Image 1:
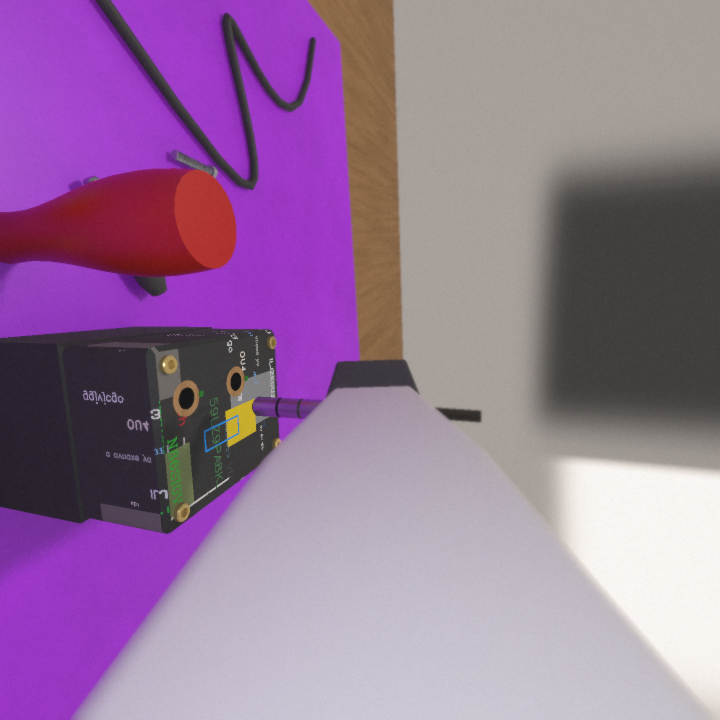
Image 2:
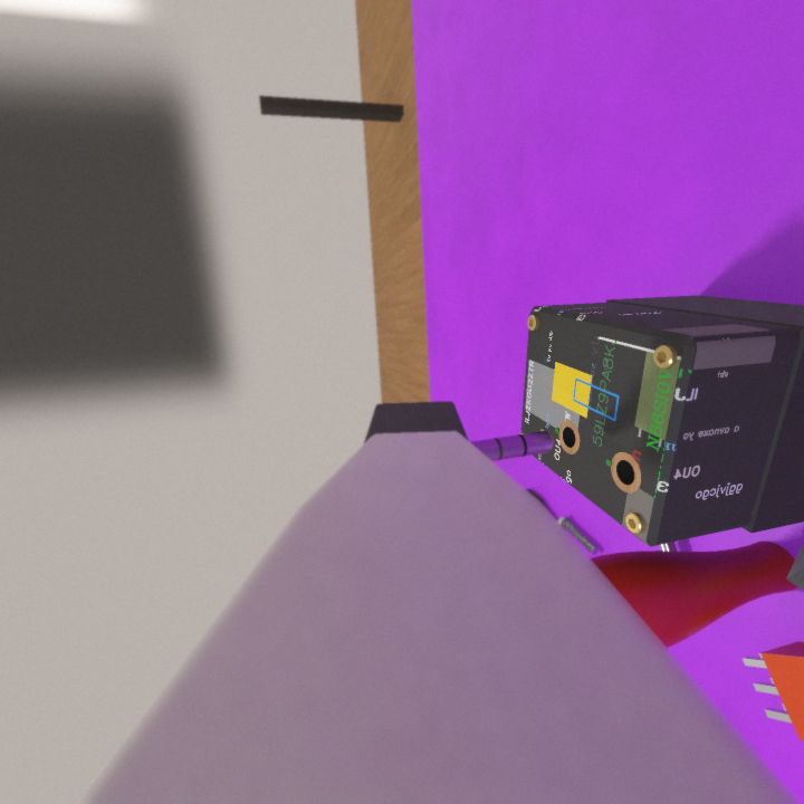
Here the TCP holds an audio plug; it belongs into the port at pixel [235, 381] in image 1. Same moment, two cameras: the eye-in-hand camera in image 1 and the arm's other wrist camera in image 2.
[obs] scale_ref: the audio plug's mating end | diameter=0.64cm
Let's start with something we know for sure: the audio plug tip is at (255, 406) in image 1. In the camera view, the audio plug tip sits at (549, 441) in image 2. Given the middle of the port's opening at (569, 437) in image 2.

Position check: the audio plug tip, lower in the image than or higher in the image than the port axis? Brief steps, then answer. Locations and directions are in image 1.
Tip at (255, 406), port at (235, 381)
Gap along the axis ≈ 14.9 mm
Pushed straight in, it lands at (217, 403)
Its miss has a component of 22.6 px toward the bottom of the picture
Scale that way ≈ 2.83 px/mm
Offset = 22.6 / 2.83 = 8.0 mm
=> Lower

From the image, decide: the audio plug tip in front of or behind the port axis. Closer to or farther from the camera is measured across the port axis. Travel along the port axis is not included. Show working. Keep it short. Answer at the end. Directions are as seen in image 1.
Image 1: tip at (255, 406), port at (235, 381)
Image 2: tip at (549, 441), port at (569, 437)
Let g be the gap along the axis, d the offset away from image 1's camera, and s the offset downward in image 1
s ≈ 8.0 mm
In image 1 it looks 6.8 mm out along the axis: 0.82 g + 0.57 d - 0.02 s = 6.8
In image 2 it looks 0.4 mm across the axis (down is positive): -0.67 d - 0.74 s = 0.4
Solving: g = 15.0 mm, d = -9.4 mm
=> In front

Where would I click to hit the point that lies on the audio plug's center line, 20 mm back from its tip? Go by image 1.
(310, 409)

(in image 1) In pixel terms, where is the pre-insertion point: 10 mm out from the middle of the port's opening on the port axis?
(259, 382)

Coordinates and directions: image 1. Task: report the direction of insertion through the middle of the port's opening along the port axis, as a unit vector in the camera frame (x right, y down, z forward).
[-0.96, -0.03, 0.29]

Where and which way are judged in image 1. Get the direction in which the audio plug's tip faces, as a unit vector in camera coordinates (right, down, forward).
[-0.95, -0.02, 0.30]

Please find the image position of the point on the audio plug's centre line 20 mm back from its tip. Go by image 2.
(486, 450)

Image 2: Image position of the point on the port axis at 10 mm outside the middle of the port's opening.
(541, 440)

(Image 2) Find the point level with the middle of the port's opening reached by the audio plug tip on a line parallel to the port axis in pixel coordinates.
(593, 435)

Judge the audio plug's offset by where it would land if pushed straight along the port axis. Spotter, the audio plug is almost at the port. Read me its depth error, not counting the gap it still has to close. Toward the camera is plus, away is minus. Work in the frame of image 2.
+12.3 mm
